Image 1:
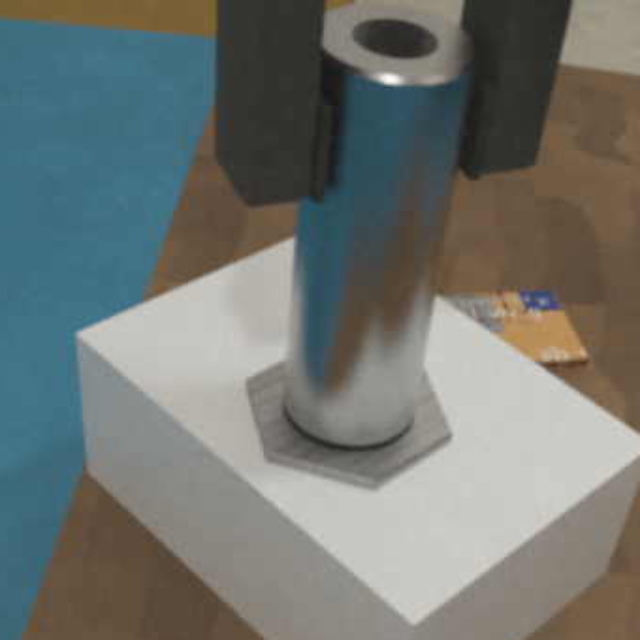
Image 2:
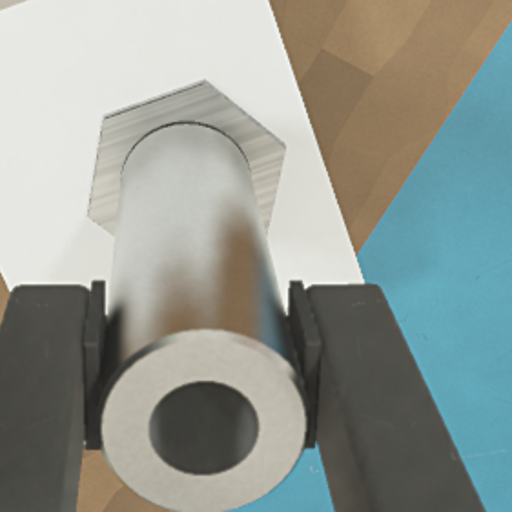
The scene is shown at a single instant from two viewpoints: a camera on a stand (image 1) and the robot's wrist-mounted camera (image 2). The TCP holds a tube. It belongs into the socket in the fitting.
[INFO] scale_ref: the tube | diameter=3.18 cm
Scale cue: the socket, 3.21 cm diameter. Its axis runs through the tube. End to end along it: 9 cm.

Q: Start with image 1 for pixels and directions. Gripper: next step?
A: It's lined up and straight, so push it straight in.
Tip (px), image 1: (349,398)
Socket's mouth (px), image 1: (348,405)
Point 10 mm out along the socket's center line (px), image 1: (352,373)
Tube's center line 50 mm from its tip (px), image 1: (372,222)
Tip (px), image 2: (186,186)
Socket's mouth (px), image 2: (185,182)
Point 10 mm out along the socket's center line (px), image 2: (187,199)
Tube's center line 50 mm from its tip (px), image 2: (193,290)
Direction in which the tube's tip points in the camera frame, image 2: [-0.02, -0.28, 0.96]
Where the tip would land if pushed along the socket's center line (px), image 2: (185,182)
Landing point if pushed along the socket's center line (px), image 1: (349,405)
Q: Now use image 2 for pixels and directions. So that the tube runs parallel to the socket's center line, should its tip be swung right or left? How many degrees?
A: 0°
